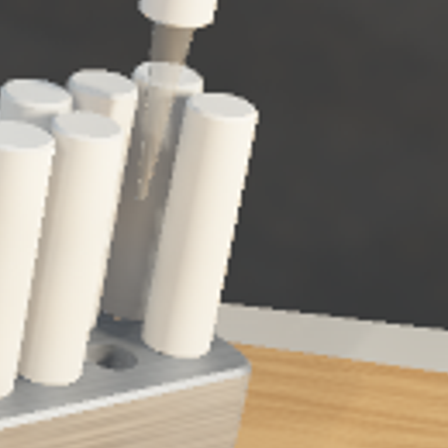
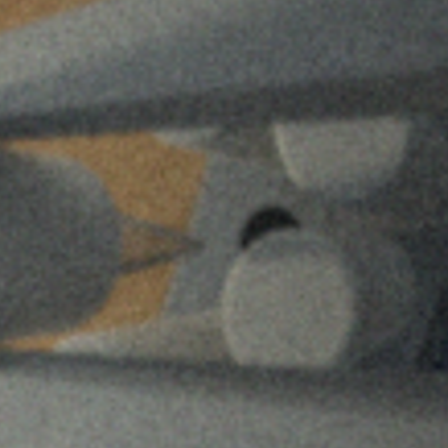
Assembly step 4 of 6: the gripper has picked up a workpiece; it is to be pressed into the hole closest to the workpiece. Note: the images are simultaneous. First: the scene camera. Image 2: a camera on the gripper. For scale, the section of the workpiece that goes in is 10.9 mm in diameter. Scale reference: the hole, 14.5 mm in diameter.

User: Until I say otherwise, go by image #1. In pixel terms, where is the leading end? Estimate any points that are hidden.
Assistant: [141, 198]

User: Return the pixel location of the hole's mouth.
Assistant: [111, 356]

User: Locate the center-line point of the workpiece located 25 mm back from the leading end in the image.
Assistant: [157, 112]

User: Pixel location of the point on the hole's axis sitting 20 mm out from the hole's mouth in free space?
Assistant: [123, 292]

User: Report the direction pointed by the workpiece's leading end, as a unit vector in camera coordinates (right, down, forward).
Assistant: [-0.09, 0.91, 0.40]

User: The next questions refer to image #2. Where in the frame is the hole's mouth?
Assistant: [272, 244]

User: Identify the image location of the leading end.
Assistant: [198, 244]

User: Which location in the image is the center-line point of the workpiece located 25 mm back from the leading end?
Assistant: [140, 244]

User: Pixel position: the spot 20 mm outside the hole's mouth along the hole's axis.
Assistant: [246, 244]

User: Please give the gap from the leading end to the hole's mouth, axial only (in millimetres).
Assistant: 48.4

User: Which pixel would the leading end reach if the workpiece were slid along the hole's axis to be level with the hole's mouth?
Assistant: [272, 245]

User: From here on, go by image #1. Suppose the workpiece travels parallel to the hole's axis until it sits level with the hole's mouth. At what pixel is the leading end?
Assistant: [111, 356]
